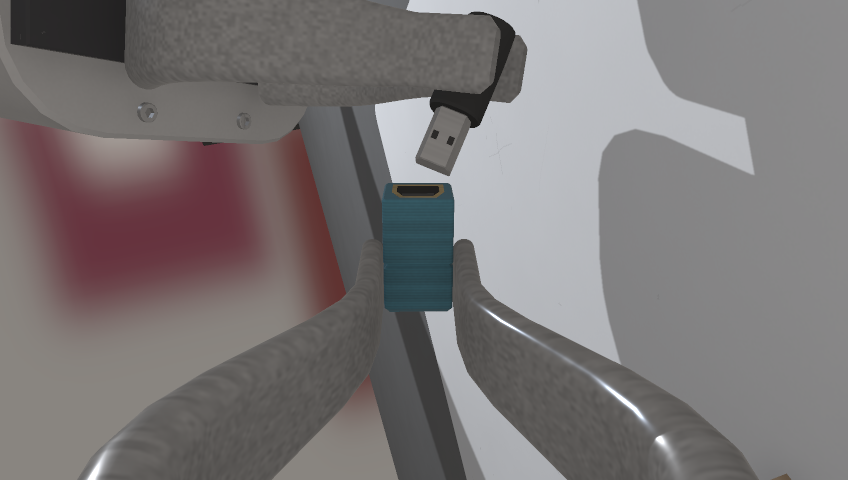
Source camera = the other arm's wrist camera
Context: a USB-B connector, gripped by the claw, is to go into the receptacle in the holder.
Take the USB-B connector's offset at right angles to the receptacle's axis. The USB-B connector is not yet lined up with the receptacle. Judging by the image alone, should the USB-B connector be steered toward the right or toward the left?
Toward the left
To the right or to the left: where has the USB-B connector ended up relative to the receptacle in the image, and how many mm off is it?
To the right, 2.9 mm
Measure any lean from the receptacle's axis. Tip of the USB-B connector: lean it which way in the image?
Right
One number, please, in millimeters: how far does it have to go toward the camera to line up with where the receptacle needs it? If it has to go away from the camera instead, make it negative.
+9.2 mm
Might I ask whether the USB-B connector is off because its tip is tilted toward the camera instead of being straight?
Yes
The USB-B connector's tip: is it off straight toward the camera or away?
Toward, by 25°.
